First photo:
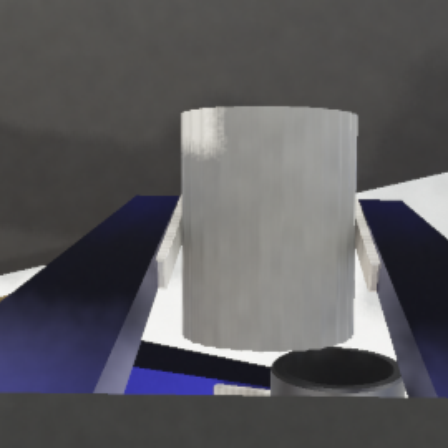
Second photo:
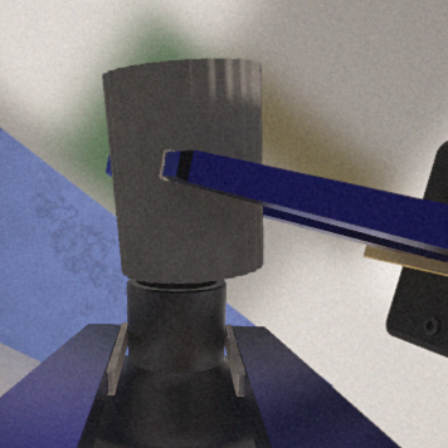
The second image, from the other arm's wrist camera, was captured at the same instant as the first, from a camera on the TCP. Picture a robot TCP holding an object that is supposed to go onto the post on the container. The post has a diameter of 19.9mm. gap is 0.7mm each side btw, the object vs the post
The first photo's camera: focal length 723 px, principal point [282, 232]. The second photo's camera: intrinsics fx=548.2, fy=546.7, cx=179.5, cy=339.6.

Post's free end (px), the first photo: [338, 366]
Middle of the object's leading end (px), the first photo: [267, 332]
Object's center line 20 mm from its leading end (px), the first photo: [269, 196]
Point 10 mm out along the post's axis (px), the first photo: [340, 299]
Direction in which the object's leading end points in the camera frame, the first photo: [-0.01, 1.00, 0.06]
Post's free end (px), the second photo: [176, 280]
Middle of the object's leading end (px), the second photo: [192, 266]
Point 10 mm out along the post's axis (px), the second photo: [176, 229]
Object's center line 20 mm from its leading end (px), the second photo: [185, 148]
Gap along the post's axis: 4.6 mm
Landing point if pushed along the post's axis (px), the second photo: [192, 291]
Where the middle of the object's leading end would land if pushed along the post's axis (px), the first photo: [267, 363]

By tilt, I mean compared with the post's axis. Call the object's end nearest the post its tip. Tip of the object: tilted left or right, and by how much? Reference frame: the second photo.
Right by 4°

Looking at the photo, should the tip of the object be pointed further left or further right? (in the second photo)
It should be pointed further left.

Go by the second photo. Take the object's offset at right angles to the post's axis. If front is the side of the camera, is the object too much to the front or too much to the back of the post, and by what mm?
Too much to the front, 10.0 mm.

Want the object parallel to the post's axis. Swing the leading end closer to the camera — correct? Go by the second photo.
Yes

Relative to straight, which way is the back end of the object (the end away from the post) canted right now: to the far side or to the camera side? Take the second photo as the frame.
Camera side
